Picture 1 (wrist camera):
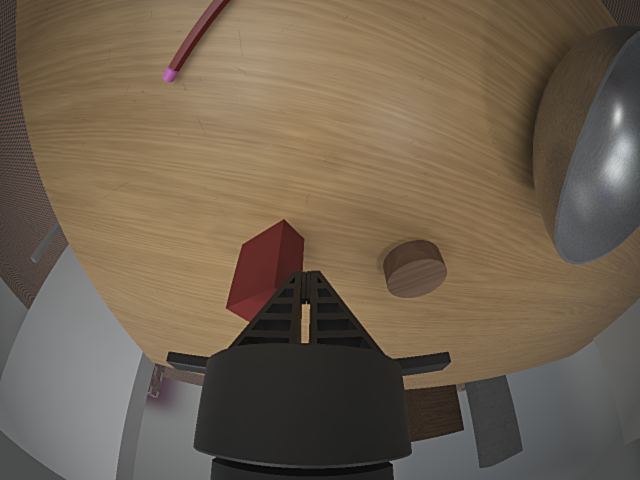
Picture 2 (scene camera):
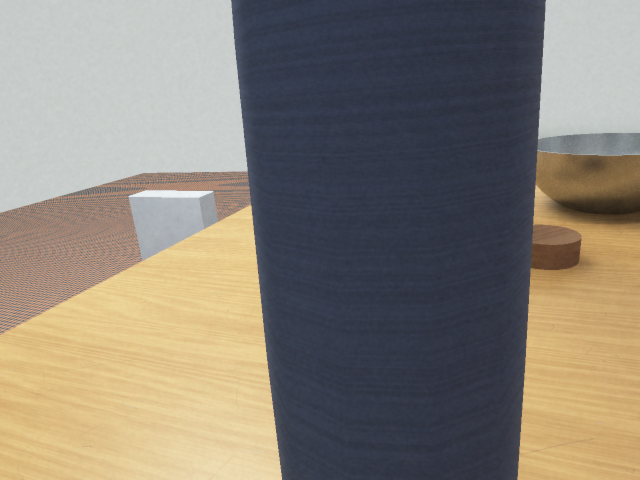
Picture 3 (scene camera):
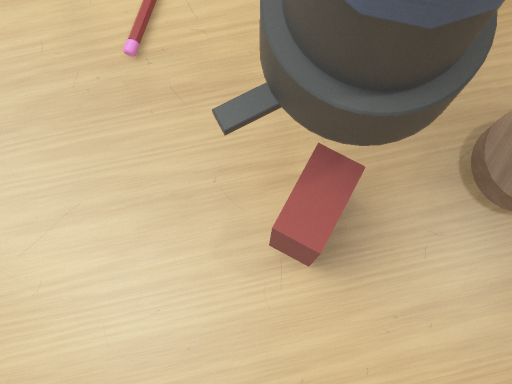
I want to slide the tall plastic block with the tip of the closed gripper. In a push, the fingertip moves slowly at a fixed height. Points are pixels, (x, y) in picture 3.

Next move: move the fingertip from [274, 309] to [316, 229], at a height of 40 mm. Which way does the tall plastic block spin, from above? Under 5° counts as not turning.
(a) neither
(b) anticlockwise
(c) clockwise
b
